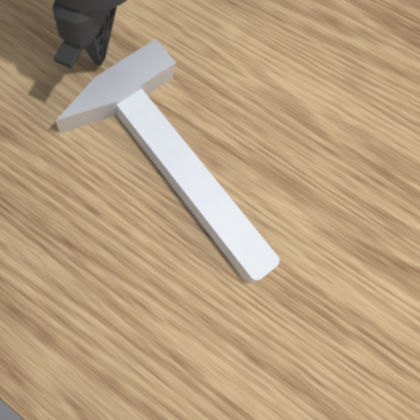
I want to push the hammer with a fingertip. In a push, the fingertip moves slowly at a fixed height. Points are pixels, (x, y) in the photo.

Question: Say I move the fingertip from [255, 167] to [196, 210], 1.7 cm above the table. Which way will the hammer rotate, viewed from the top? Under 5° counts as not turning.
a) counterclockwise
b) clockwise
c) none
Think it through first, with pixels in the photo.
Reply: In the photo, it goes mostly left.
The center of mass is at [129, 94].
The push's line passes below the center of mass.
Pushing left, below the center of mass, turns it clockwise.
Answer: b
